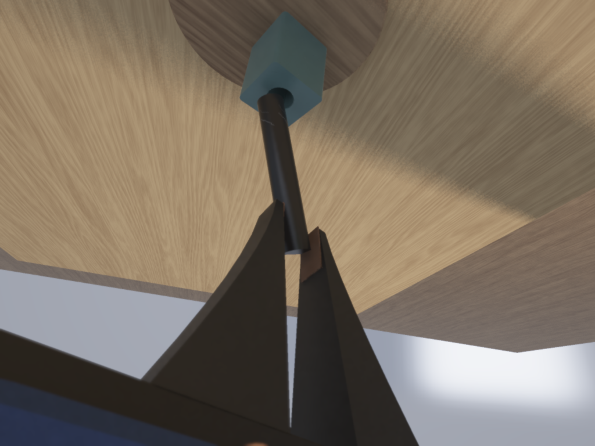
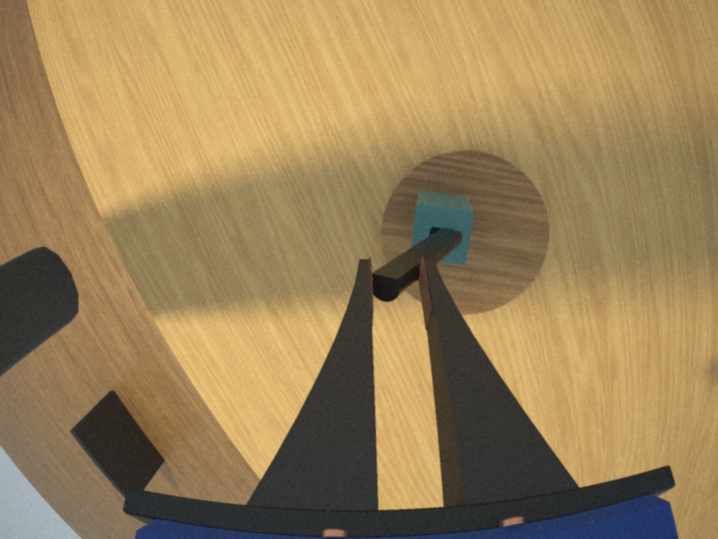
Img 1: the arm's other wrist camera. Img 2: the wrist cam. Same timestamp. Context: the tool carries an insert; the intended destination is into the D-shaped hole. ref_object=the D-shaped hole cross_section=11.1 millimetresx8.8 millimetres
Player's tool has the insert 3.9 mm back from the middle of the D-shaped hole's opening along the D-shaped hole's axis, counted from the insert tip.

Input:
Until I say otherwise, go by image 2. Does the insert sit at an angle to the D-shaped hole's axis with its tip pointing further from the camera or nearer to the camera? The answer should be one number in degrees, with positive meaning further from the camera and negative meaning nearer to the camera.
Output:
3.9
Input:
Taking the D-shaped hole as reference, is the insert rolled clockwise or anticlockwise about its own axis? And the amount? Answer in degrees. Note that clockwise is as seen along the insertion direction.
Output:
3.5 deg anticlockwise
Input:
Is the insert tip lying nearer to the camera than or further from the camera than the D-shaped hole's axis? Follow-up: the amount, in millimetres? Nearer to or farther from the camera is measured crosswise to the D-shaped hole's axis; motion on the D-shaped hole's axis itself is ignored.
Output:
0.3 mm nearer
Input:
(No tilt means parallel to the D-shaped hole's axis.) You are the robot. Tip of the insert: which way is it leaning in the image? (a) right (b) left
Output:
a
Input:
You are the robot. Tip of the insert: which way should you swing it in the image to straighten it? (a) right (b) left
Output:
b
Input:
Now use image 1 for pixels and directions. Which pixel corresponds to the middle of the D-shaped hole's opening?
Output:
x=280, y=98
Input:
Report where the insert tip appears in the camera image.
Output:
x=270, y=101
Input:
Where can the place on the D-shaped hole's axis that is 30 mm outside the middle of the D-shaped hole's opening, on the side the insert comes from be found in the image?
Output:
x=270, y=155
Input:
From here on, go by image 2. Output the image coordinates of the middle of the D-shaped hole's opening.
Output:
x=441, y=235
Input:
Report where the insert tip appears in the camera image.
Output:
x=450, y=236
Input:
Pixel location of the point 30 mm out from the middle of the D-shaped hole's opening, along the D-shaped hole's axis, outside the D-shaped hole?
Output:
x=442, y=258
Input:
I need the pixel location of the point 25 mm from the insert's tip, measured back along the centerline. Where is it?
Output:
x=429, y=251
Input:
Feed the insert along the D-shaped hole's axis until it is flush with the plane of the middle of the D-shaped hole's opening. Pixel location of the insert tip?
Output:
x=450, y=233
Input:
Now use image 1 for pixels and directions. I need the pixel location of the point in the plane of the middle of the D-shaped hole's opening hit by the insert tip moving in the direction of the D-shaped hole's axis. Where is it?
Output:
x=271, y=95
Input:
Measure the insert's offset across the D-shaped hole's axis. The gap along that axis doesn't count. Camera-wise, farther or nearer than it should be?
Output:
Nearer
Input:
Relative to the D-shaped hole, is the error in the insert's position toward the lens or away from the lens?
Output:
Toward the lens
